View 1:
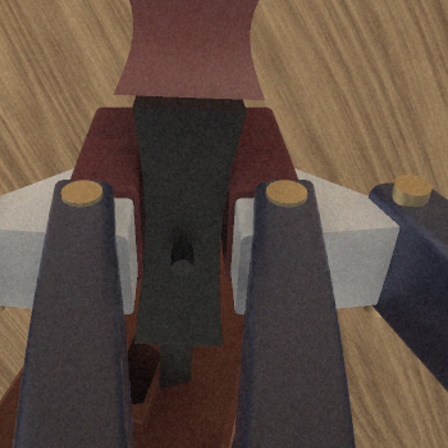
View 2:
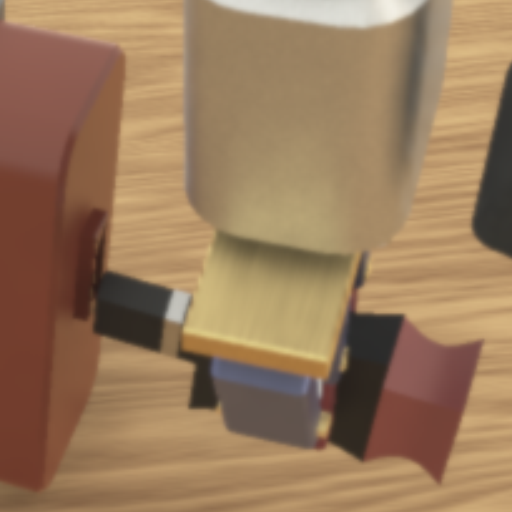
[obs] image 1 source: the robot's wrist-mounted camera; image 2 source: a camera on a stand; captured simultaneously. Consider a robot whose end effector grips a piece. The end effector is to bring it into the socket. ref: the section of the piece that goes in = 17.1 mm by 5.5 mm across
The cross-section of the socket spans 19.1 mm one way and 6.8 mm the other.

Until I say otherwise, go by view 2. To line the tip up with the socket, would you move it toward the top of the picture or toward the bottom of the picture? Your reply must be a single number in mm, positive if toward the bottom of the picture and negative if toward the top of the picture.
-7

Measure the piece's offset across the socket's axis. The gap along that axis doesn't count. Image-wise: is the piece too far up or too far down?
Too far down

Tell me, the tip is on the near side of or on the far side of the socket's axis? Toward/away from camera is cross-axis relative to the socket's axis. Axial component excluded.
near side

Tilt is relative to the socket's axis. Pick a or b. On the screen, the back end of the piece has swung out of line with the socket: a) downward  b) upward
a

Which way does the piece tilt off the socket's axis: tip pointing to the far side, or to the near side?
near side

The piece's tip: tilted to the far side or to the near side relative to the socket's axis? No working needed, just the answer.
near side

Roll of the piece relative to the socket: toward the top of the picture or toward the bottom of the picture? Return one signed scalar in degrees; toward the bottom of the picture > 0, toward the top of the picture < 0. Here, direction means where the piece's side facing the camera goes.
14
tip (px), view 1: (175, 358)
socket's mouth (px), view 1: (136, 373)
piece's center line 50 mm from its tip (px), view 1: (186, 114)
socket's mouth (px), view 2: (98, 267)
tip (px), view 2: (98, 305)
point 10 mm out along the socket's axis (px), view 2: (147, 278)
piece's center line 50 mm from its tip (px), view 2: (348, 379)
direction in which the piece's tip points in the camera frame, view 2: [-0.91, -0.27, 0.31]
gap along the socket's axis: 2 mm
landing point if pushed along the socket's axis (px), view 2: (88, 302)
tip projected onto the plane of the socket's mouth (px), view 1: (175, 365)

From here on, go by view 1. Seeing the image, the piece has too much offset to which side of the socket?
The right

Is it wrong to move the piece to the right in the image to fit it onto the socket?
Yes

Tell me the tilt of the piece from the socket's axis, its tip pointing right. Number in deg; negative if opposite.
-1
